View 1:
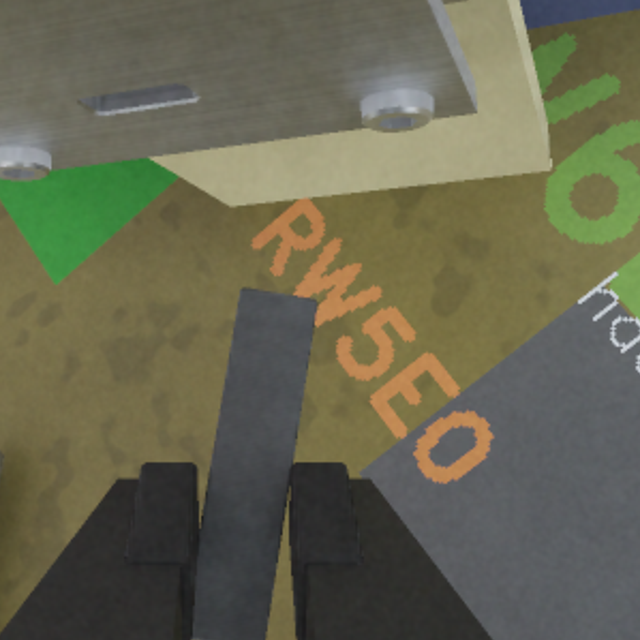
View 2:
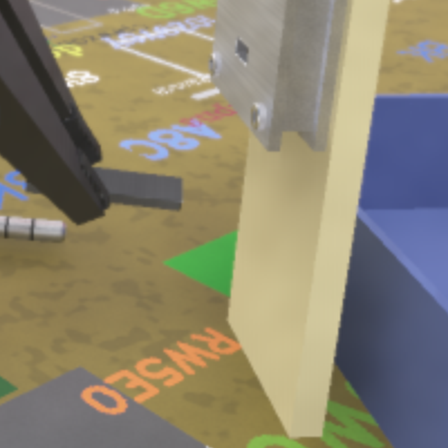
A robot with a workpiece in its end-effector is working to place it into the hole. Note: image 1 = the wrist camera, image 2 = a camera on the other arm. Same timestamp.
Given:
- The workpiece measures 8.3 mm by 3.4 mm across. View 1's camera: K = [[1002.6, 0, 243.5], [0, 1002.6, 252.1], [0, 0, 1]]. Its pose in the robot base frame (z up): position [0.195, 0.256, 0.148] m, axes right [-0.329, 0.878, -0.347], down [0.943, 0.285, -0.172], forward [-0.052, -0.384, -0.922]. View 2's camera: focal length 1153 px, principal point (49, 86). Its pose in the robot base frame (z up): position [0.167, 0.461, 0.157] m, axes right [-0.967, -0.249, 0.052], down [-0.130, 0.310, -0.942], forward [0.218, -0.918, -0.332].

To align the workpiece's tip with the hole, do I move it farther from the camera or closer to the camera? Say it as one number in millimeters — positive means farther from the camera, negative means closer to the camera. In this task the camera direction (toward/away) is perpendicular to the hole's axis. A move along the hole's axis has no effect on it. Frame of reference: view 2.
-13.3
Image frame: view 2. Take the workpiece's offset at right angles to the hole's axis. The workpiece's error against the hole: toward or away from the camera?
Away
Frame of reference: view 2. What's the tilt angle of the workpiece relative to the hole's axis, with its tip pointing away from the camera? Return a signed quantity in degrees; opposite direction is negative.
-8
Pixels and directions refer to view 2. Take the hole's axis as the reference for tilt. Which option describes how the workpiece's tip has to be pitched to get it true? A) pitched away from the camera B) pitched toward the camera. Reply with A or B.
A
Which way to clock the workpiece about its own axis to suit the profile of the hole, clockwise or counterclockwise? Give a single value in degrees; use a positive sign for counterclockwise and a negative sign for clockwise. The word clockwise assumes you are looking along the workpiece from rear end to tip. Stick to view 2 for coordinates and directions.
20
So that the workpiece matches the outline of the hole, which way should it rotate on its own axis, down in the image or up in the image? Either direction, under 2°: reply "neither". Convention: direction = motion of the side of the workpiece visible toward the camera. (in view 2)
up
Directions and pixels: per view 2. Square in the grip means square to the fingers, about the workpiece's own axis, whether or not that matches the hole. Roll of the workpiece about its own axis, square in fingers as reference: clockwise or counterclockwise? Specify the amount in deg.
0°
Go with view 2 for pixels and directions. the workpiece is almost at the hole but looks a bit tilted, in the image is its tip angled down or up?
its tip is angled down.
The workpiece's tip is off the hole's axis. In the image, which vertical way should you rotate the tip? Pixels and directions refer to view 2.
Up
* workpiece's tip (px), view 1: (279, 294)
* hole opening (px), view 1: (138, 100)
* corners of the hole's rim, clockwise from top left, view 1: (75, 100), (180, 84), (200, 100), (99, 115)
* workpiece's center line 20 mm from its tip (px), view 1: (248, 485)
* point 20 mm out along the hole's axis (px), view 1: (139, 364)
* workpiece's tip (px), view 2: (181, 194)
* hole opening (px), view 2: (241, 51)
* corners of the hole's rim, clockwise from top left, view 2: (236, 37), (248, 48), (246, 65), (235, 53)
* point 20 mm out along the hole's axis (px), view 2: (152, 50)
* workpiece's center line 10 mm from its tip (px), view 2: (137, 189)
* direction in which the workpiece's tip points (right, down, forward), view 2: [0.99, 0.12, -0.01]
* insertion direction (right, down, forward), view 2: [0.99, 0.00, 0.14]
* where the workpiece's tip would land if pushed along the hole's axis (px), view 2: (224, 193)
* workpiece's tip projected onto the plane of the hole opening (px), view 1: (276, 201)
